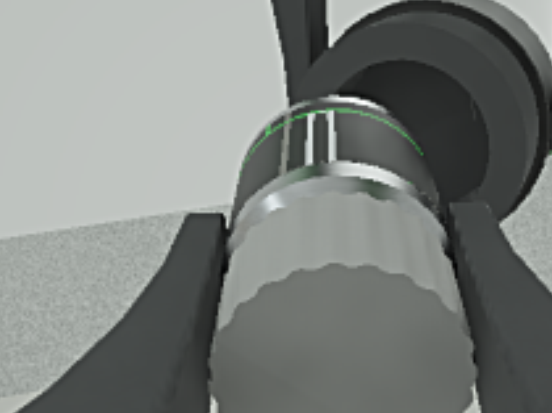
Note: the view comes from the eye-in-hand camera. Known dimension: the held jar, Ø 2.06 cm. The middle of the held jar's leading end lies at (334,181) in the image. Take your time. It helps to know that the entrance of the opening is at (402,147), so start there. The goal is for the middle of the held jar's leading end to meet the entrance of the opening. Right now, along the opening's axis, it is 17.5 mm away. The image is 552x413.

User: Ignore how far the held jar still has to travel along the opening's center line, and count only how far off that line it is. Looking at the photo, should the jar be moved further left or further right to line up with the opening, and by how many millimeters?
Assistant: Further right, 3.0 mm
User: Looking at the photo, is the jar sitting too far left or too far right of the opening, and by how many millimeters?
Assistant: Too far left, 3.0 mm
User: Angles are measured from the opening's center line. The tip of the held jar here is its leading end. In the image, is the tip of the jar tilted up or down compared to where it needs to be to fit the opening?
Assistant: up
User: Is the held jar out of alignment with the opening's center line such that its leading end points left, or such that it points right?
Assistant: Left
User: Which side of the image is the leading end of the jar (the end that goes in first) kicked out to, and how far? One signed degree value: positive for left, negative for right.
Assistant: 20°
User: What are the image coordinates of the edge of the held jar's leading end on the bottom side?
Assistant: (334,248)
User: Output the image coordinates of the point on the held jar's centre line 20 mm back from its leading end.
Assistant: (338,270)
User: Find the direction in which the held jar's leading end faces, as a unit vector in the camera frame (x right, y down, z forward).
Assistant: [-0.01, -0.46, 0.89]
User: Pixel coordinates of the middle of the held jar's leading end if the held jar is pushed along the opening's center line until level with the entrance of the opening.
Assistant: (379,143)
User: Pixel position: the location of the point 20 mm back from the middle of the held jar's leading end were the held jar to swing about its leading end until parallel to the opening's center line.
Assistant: (262,243)
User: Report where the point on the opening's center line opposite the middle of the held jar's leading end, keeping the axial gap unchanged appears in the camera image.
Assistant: (360,186)
